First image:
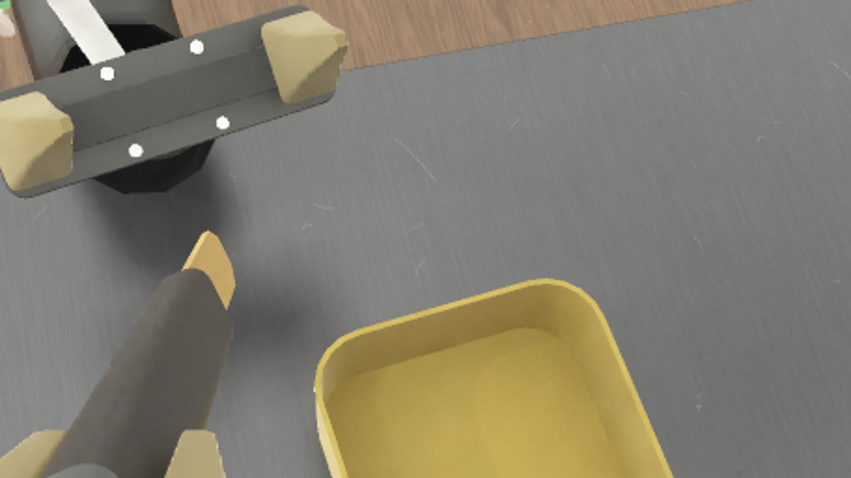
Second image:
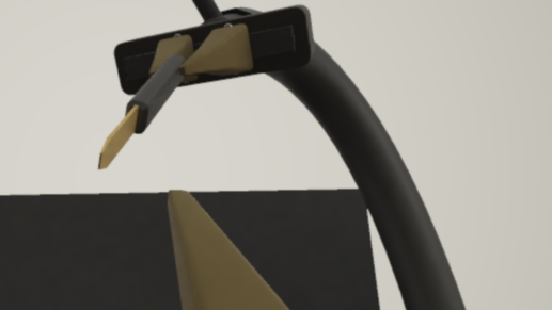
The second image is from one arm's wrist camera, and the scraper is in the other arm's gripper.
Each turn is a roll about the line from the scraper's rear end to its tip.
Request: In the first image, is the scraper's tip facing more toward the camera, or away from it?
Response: Away
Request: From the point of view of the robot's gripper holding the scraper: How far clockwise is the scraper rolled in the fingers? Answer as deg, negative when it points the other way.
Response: -24
